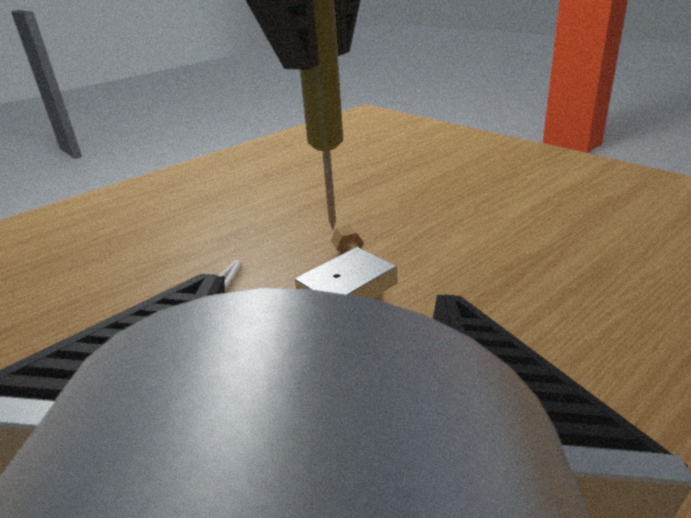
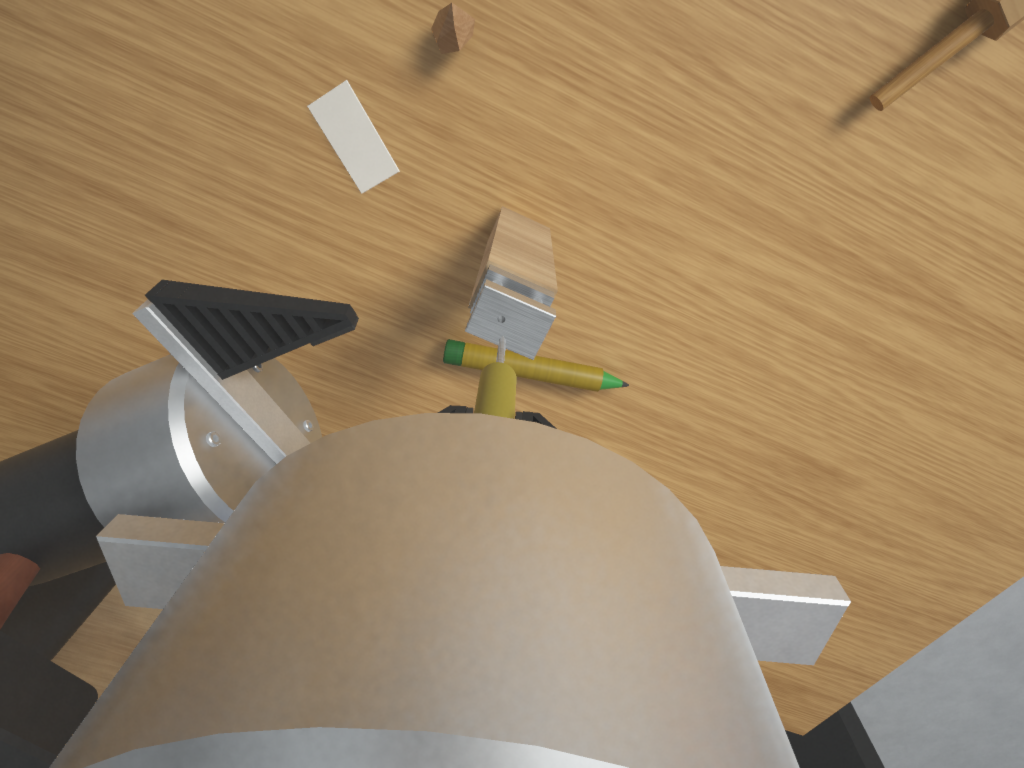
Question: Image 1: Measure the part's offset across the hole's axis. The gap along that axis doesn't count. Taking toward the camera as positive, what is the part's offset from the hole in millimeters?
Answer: -1 mm
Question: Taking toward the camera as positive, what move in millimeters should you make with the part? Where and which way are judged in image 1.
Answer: 1 mm
